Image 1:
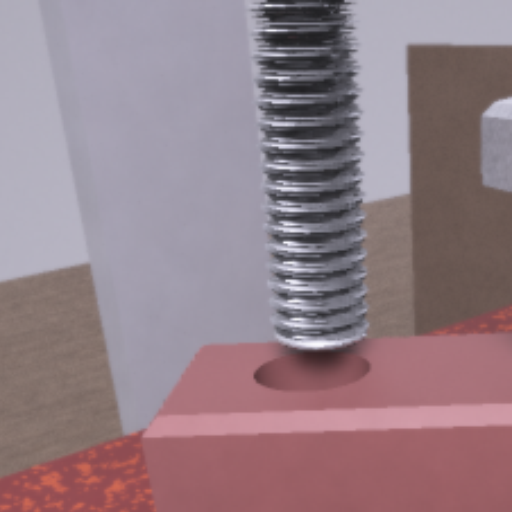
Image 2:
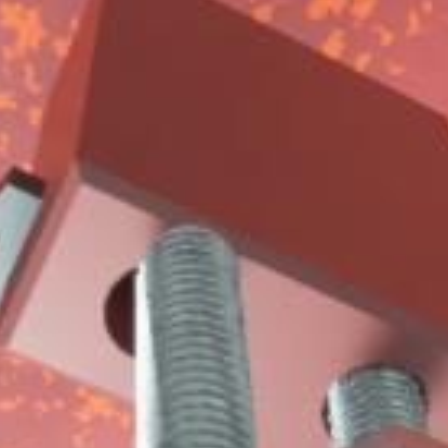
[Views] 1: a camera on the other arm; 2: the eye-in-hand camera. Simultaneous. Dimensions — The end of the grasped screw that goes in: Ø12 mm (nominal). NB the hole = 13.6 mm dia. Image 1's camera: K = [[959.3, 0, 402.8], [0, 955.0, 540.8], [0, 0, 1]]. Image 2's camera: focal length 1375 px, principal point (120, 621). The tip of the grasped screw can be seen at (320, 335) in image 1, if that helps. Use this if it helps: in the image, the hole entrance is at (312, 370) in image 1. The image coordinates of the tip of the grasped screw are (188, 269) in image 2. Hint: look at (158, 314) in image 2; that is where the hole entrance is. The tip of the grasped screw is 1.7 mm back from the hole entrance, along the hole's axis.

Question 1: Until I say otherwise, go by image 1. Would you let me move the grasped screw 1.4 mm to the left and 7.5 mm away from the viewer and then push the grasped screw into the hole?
No. That move goes the wrong way. Tilt the grasped screw's back end 2 deg to the left, pivoting on its tip. Move the grasped screw 1.4 mm to the left and 7.5 mm toward the viewer. Then slide it straight in.
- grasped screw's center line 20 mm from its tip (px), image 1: (311, 161)
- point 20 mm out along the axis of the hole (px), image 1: (293, 189)
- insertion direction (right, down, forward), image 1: [0.05, 0.86, 0.50]
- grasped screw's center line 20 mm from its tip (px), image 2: (193, 362)
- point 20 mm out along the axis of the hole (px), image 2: (154, 401)
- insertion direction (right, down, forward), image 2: [0.04, -0.65, 0.76]
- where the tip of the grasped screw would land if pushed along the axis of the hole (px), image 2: (188, 263)
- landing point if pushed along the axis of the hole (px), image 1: (321, 348)

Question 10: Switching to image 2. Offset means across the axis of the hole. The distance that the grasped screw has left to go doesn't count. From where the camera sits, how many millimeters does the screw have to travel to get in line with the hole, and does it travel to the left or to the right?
3.4 mm, to the left

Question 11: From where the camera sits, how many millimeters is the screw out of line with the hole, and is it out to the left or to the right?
3.4 mm, to the right

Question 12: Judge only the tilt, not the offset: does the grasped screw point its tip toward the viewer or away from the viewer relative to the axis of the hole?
toward

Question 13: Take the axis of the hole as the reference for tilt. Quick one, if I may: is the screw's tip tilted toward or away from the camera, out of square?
Toward
